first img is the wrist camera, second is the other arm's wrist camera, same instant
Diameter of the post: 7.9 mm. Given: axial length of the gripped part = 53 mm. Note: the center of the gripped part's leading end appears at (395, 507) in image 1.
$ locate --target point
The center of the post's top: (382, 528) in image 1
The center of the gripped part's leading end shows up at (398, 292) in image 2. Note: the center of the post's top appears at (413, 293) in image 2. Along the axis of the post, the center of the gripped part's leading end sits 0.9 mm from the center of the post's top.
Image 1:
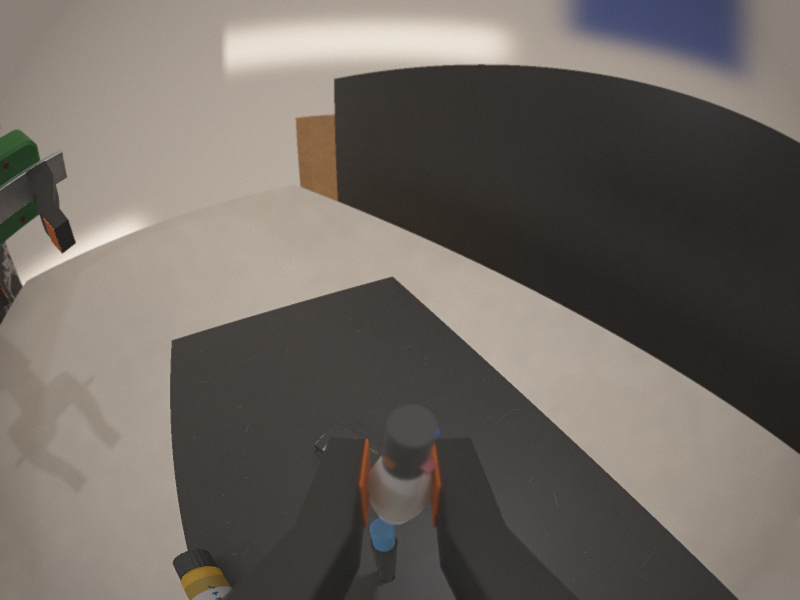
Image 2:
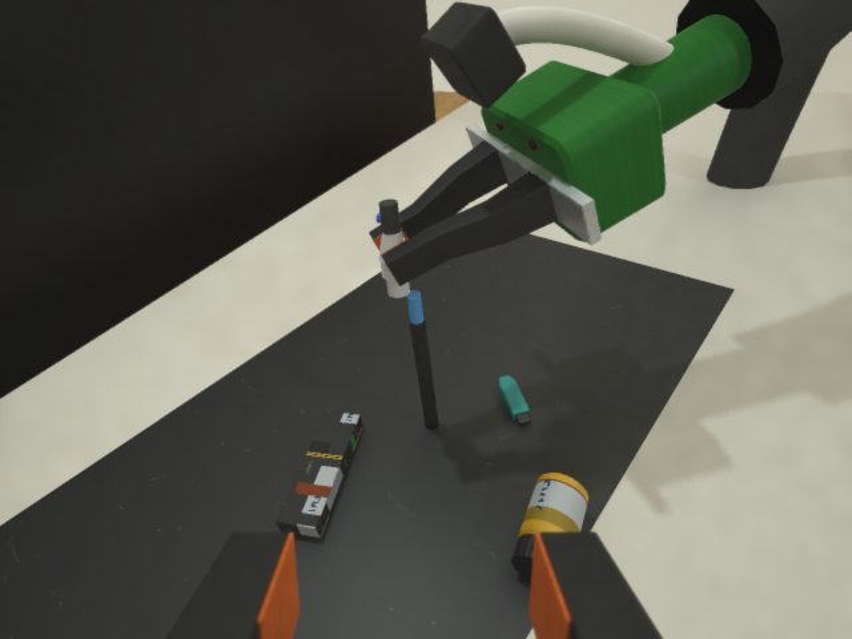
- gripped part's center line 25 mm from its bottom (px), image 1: (401, 479)
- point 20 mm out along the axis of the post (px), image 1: (380, 508)
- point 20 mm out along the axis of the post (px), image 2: (408, 263)
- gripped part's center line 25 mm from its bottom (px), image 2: (394, 252)
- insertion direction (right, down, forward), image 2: [0.11, 0.78, 0.61]
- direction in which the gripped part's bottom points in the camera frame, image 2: [0.08, 0.82, 0.56]
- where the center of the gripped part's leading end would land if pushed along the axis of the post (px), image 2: (399, 293)
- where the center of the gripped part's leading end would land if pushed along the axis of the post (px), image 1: (395, 508)

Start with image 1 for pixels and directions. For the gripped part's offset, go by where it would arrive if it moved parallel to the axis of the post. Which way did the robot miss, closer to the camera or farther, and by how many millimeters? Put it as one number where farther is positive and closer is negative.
+7.0 mm

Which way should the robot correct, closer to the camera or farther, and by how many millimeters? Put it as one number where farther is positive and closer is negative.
-7.0 mm

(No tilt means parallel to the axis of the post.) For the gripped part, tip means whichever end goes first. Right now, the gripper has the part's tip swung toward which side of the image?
Left

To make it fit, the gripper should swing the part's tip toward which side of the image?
Right

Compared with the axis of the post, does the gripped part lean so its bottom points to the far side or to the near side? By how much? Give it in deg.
3° to the far side

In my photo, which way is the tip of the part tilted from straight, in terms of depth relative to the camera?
Away from the camera
